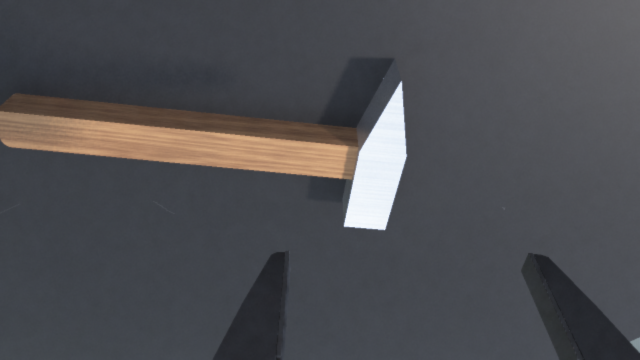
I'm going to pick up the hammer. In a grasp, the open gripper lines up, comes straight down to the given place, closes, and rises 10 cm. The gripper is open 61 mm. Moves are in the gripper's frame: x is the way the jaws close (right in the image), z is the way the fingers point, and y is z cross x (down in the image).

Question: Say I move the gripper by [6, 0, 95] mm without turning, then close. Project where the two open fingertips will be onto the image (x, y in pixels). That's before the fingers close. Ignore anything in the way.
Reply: [318, 87] and [461, 88]

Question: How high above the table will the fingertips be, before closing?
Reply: 8 mm

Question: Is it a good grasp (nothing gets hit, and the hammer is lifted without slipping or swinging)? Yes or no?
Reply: Yes

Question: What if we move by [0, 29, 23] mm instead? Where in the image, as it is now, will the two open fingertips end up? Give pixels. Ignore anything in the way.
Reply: [295, 263] and [474, 265]

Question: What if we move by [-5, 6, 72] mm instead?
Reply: [288, 129] and [443, 130]

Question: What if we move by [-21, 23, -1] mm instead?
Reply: [220, 315] and [429, 317]

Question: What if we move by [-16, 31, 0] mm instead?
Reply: [241, 326] and [442, 328]
